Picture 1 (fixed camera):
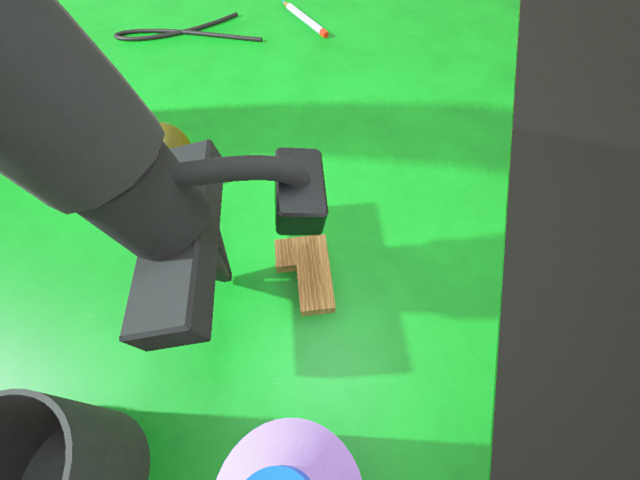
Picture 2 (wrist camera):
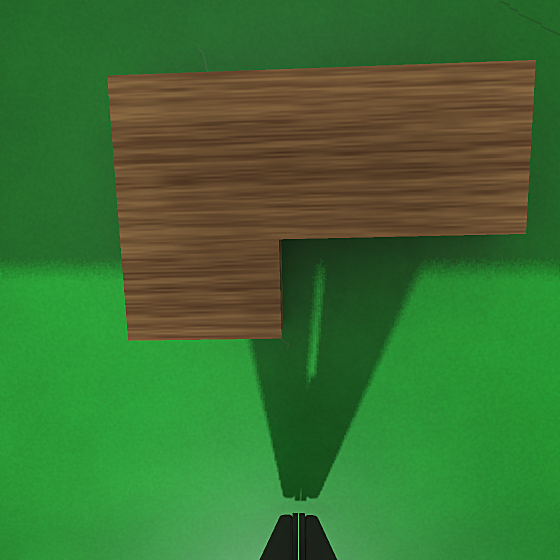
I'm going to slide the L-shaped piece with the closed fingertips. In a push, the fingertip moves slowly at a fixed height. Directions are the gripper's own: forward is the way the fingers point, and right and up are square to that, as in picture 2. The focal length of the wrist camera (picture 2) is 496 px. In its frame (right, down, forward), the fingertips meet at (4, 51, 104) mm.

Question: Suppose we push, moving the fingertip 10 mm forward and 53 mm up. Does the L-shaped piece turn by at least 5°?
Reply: No.

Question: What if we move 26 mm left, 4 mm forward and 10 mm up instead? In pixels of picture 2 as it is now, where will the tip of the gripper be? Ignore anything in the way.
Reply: (177, 471)
